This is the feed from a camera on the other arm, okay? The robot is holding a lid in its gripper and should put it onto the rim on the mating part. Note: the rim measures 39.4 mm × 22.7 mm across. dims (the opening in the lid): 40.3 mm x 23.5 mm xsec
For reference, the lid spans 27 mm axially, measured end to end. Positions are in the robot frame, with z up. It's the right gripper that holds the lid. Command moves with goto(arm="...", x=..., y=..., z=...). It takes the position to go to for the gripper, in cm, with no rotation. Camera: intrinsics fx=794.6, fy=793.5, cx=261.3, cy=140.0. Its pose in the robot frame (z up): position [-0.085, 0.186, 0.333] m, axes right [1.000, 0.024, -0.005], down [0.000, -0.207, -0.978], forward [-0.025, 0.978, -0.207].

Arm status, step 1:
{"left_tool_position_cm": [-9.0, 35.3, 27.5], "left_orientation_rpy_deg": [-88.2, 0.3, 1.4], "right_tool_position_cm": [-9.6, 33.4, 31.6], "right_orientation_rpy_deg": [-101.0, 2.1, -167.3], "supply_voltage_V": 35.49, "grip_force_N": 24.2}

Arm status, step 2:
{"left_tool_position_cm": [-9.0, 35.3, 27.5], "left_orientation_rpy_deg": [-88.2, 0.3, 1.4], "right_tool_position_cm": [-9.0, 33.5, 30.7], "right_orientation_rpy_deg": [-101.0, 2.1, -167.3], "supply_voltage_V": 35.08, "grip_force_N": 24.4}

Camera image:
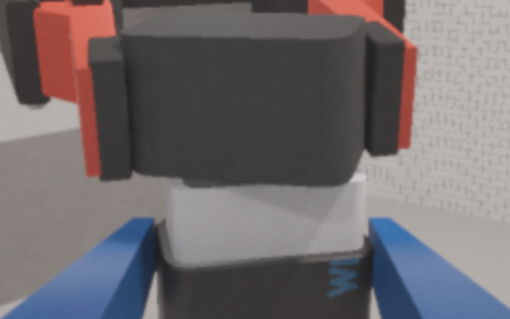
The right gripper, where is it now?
[-9.0, 33.5, 30.7]

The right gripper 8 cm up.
goto(arm="right", x=-9.0, y=33.5, z=38.7)

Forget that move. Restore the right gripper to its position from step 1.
goto(arm="right", x=-9.6, y=33.4, z=31.6)
